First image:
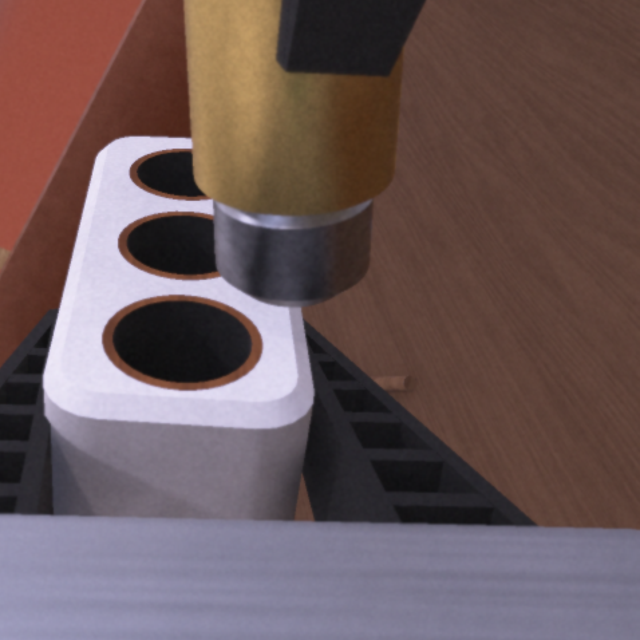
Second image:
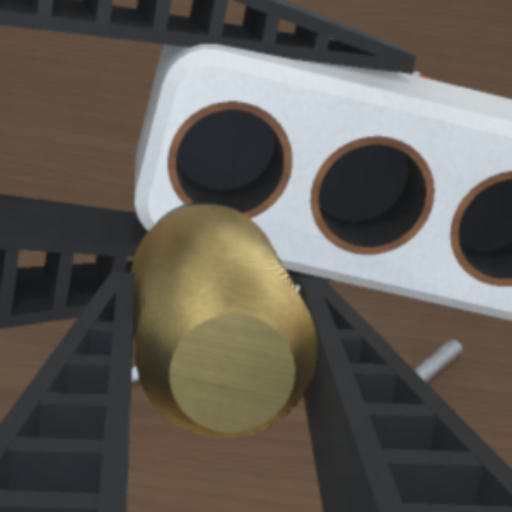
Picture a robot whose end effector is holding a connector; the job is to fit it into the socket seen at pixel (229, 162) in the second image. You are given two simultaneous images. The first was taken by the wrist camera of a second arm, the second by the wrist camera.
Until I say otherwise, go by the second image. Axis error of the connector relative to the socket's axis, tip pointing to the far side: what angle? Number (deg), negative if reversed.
+5
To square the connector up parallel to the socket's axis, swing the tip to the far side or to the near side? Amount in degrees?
5° to the near side
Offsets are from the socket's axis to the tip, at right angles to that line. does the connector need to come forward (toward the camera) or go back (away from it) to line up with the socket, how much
forward, 9.8 mm
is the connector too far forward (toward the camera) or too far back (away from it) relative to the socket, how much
too far back, 9.8 mm
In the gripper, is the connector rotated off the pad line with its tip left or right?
left
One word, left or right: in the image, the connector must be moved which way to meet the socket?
right
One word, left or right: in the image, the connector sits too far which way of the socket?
left
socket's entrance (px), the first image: (181, 339)
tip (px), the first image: (291, 278)
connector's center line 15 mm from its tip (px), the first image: (292, 160)
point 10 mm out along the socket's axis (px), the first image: (185, 272)
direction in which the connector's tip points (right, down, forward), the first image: [0.10, 0.84, 0.53]
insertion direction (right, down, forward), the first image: [0.00, 0.84, 0.54]
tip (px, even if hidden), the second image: (198, 252)
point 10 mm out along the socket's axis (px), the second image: (234, 180)
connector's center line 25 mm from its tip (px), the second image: (211, 298)
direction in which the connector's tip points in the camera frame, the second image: [-0.02, -0.26, 0.97]
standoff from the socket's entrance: 11.6 mm
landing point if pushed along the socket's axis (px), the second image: (195, 228)
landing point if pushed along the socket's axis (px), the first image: (280, 357)
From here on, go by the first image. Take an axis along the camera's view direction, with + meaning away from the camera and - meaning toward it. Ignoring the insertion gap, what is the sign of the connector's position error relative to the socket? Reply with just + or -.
-
